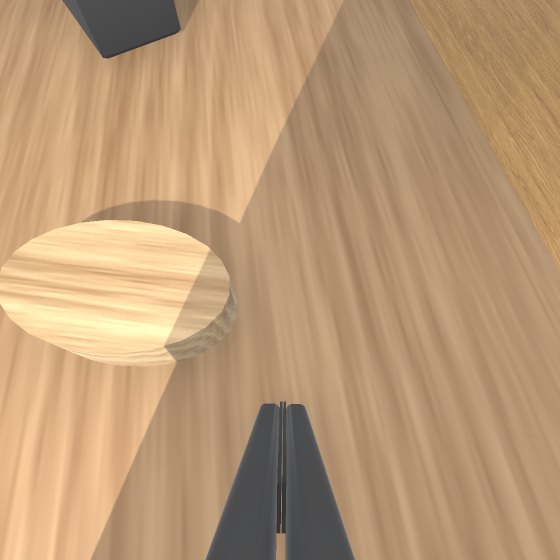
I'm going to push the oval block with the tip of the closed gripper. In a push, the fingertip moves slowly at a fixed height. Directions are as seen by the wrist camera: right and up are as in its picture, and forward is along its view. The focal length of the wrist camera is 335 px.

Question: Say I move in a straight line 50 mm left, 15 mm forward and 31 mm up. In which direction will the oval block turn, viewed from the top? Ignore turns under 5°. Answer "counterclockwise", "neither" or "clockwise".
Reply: neither

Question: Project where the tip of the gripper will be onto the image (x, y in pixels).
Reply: (151, 322)
